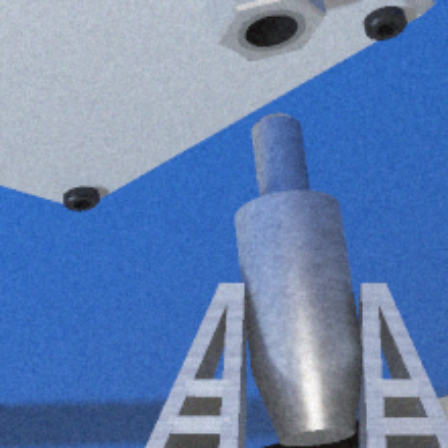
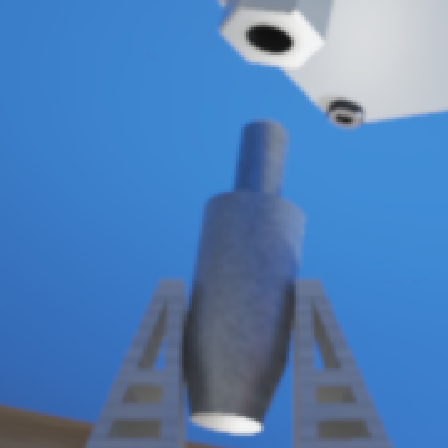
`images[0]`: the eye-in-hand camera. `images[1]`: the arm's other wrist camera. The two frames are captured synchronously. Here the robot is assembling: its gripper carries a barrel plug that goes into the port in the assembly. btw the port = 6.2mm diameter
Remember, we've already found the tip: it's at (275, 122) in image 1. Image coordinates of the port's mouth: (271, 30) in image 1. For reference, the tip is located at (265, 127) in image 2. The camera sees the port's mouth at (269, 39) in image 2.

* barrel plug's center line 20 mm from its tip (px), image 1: (298, 293)

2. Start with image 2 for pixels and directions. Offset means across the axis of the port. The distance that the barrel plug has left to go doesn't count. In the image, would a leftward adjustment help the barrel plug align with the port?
Yes

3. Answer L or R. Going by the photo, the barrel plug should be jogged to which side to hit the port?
L
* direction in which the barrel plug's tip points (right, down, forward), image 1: [-0.12, -0.91, 0.40]
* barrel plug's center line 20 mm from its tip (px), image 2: (243, 289)
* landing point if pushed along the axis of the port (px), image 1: (253, 31)
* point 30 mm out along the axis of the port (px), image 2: (212, 263)

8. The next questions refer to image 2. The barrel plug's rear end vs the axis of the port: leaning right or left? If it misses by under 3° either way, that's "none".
right

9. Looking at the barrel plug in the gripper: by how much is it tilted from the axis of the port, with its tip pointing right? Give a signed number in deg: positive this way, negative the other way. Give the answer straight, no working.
-5
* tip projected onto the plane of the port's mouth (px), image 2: (286, 44)
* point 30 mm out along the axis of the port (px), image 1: (331, 270)
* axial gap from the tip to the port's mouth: 12.0 mm
